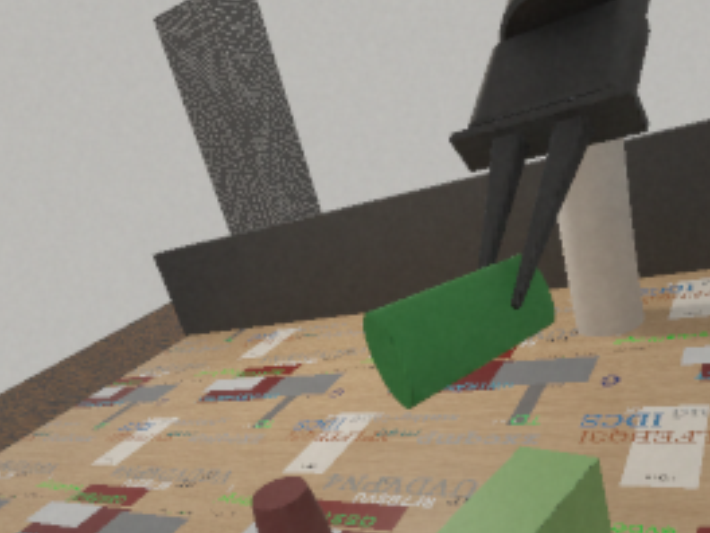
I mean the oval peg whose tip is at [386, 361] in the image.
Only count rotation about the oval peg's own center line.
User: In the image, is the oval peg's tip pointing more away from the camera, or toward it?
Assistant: Toward

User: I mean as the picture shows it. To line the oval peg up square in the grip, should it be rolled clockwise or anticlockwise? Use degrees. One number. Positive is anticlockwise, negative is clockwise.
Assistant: -19.1

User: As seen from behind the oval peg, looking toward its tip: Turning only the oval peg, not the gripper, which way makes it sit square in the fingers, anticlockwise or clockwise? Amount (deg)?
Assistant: Anticlockwise, 19.1°

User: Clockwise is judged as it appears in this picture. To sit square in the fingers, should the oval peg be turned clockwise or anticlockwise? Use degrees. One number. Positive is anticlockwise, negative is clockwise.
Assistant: -19.1

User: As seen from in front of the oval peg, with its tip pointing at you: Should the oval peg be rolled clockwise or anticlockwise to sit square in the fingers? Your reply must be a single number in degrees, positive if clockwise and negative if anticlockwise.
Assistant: 19.1
